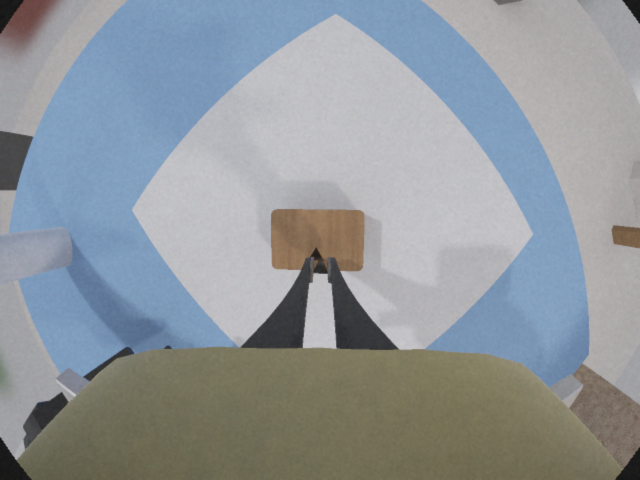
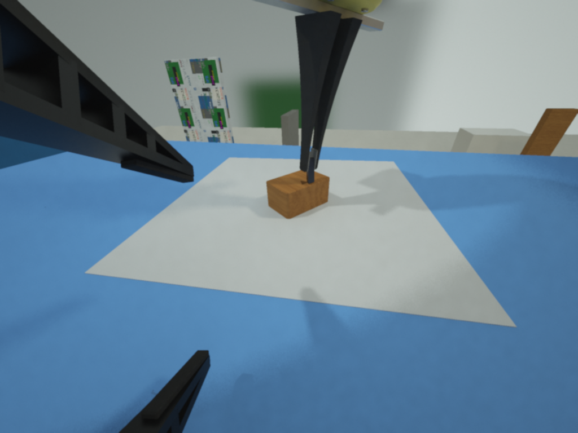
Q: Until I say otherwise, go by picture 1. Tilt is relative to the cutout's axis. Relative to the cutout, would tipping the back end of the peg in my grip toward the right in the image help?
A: No
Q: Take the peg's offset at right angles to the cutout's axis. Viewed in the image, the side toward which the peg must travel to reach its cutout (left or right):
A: Left
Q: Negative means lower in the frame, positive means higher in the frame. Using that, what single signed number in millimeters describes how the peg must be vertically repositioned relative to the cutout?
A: +5.7 mm
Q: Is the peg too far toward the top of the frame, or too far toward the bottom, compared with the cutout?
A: Too far toward the bottom
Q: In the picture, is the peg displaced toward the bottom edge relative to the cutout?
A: Yes
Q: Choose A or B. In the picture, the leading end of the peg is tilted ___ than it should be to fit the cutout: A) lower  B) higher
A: A
